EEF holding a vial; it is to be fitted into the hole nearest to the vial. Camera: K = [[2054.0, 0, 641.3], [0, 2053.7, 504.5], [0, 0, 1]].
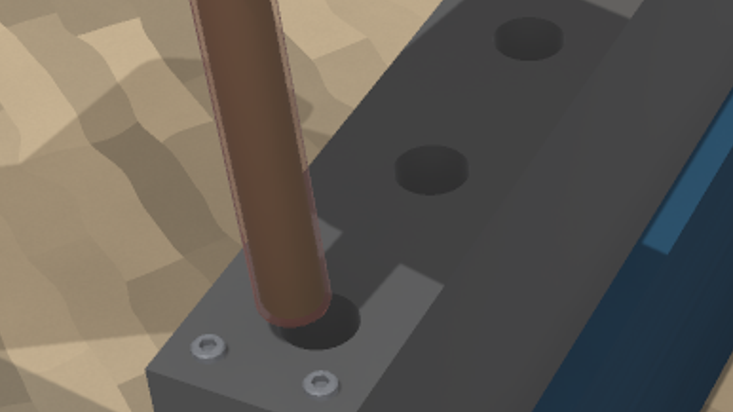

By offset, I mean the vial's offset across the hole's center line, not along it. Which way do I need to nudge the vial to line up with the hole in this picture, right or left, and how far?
Right, 2.6 mm
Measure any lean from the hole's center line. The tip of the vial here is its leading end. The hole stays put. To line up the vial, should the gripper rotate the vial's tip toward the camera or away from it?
Rotate the tip 6° away from the camera.
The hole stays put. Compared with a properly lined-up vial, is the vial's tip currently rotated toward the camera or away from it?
The tip is rotated 6° toward the camera.
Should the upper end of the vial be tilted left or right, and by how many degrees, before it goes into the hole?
Right, 3 degrees
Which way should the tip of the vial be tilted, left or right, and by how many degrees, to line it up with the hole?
Left, 3 degrees
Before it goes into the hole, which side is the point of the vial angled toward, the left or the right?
It's angled toward the right.
